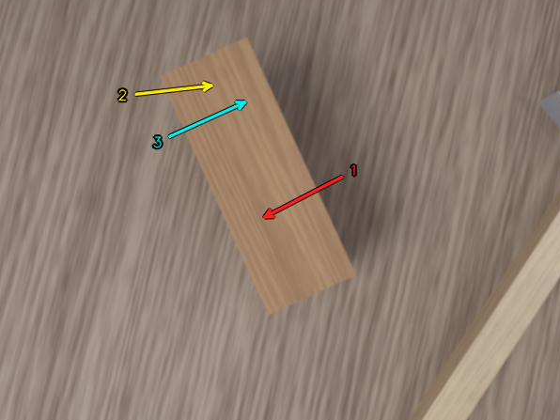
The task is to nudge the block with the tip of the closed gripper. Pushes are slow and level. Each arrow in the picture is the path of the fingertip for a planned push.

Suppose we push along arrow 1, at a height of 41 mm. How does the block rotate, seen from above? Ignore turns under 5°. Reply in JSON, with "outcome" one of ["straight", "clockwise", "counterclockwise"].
{"outcome": "clockwise"}
